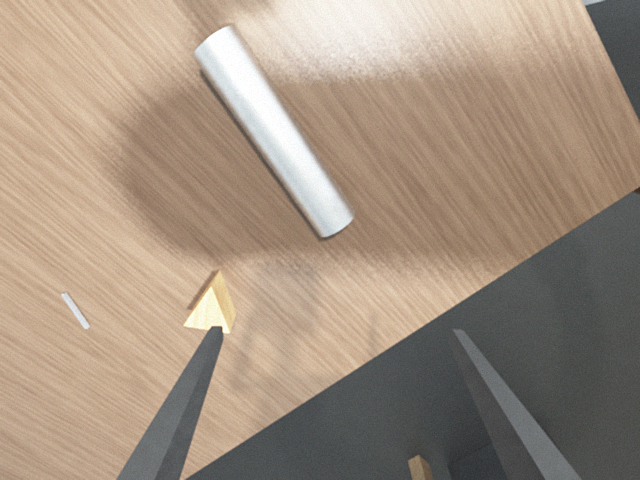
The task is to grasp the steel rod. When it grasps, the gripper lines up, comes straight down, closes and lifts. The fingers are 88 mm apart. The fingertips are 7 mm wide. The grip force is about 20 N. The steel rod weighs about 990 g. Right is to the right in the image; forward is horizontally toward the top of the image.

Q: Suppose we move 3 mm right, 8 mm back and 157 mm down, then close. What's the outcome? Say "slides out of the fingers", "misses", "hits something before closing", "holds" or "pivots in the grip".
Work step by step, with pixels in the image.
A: Open fingertips: [274, 211] and [385, 214]
Their height above the table: 7 mm
Way in: clear.
The fingers overlap it by 26 mm from their tips.
They meet a corner or a slope.
That's too steep for friction to hold.
Answer: slides out of the fingers

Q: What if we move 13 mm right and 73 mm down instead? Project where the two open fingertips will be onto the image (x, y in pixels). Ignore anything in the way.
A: [275, 249] and [429, 252]

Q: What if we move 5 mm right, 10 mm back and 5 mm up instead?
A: [234, 361] and [462, 364]

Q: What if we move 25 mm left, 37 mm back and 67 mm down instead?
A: [214, 309] and [361, 312]

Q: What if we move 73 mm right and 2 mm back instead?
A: [412, 334] and [634, 338]

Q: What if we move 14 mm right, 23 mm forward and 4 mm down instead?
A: [256, 275] and [492, 280]

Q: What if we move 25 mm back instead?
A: [229, 380] and [441, 383]

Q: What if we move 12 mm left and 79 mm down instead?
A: [233, 245] and [384, 248]

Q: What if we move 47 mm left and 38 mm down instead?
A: [143, 281] and [327, 285]
